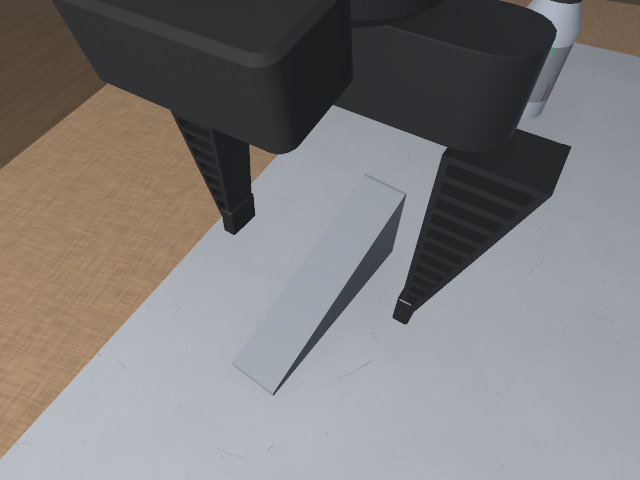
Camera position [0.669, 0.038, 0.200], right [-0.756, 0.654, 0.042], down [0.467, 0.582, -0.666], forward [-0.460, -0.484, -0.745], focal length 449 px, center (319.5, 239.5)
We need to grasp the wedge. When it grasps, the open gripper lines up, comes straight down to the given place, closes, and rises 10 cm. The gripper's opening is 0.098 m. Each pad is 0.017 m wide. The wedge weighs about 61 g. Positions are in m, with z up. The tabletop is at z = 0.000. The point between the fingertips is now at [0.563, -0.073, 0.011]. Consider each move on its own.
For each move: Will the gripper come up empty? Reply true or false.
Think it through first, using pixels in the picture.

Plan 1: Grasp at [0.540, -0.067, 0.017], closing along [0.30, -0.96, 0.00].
Open fingertips: [283, 205] and [439, 280]
Their height above the table: 0.017 m
Way in: clear.
The fingers overlap it by 0.025 m from their tips.
Width at the pads: 0.024 m
Once gripped, the pads press on it head-on.
Weight: about 61 g
Center of mass: [340, 265], 0.019 m horizontally from the middle of where it's gripped
The pads can hold that.
Answer: false

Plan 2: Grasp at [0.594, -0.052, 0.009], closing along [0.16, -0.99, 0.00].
Open fingertips: [228, 268] and [378, 384]
Their height above the table: 0.009 m
Way in: clear.
The fingers overlap it by 0.011 m from their tips.
Width at the pads: 0.025 m
Once gripped, the pads press on it head-on.
Weight: about 61 g
Center of mass: [340, 265], 0.037 m horizontally from the middle of where it's gripped
The pads can hold that.
Answer: false

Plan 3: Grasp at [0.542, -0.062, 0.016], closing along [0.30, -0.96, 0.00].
Open fingertips: [287, 213] and [446, 290]
Their height above the table: 0.016 m
Way in: clear.
The fingers overlap it by 0.025 m from their tips.
Width at the pads: 0.026 m
Once gripped, the pads press on it head-on.
Weight: about 61 g
Center of mass: [340, 265], 0.016 m horizontally from the middle of where it's gripped
The pads can hold that.
Answer: false

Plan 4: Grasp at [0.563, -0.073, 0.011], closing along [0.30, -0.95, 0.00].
Open fingertips: [245, 225] and [399, 304]
Their height above the table: 0.011 m
Way in: clear.
The fingers overlap it by 0.023 m from their tips.
Width at the pads: 0.024 m
Once gripped, the pads press on it head-on.
Weight: about 61 g
Center of mass: [340, 265], 0.001 m horizontally from the middle of where it's gripped
The pads can hold that.
Answer: false

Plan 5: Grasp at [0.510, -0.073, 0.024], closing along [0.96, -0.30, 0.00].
Open fingertips: [310, 225] and [459, 182]
Their height above the table: 0.024 m
Way in: clear.
The fingers overlap it by 0.022 m from their tips.
They only catch its edge, so the first finger pushes it aside.
Answer: true

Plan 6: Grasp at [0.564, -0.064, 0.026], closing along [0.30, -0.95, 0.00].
Open fingertips: [252, 216] and [419, 299]
Their height above the table: 0.026 m
Way in: clear.
The fingers overlap it by 0.007 m from their tips.
Width at the pads: 0.025 m
Once gripped, the pads press on it about 5° from head-on.
Weight: about 61 g
Center of mass: [340, 265], 0.004 m horizontally from the middle of where it's gripped
The pads can hold that.
Answer: false

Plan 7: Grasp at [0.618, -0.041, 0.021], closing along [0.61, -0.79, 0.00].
Open fingertips: [163, 332] and [382, 378]
Their height above the table: 0.021 m
Way in: clear.
Between the pads: nothing. They close 0.011 m short of it.
Answer: true

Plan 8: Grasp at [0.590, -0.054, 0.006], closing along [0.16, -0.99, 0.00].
Open fingertips: [235, 266] and [382, 378]
Their height above the table: 0.006 m
Way in: clear.
The fingers overlap it by 0.016 m from their tips.
Width at the pads: 0.025 m
Once gripped, the pads press on it head-on.
Weight: about 61 g
Center of mass: [340, 265], 0.032 m horizontally from the middle of where it's gripped
The pads can hold that.
Answer: false
